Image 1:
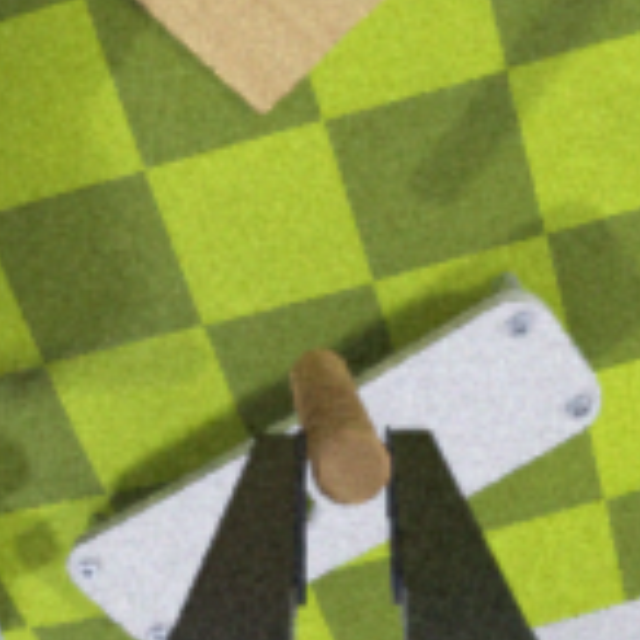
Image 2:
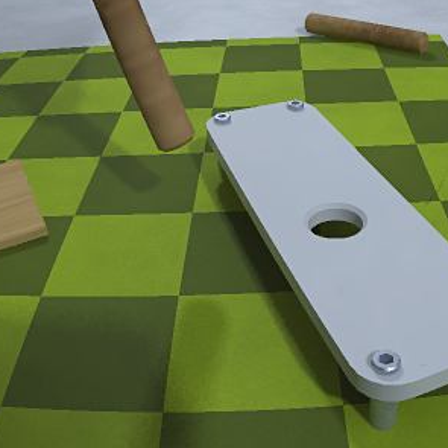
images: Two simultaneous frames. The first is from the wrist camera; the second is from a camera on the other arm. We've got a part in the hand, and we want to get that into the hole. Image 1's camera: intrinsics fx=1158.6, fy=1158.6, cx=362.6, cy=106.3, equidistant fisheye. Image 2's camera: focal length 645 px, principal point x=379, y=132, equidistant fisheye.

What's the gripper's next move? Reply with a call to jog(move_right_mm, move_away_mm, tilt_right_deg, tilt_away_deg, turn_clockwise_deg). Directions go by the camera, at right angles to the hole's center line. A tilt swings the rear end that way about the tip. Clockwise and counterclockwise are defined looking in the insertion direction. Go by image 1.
jog(-6.3, 39.9, -3, 22, 0)
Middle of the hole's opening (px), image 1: x=285, y=510
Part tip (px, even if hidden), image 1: x=318, y=375
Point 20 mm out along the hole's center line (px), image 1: x=284, y=576
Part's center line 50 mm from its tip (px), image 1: x=343, y=446
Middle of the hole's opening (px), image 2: x=335, y=219
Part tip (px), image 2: x=178, y=144
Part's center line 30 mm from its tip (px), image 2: x=127, y=28
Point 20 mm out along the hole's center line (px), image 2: x=335, y=140
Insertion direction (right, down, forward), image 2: [-0.03, 0.89, 0.45]
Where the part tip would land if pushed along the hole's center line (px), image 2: x=183, y=185
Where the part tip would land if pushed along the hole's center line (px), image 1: x=317, y=341
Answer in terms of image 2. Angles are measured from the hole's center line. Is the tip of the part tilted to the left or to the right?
The tip is tilted to the right.
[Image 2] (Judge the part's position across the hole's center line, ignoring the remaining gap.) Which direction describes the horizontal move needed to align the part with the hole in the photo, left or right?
Right
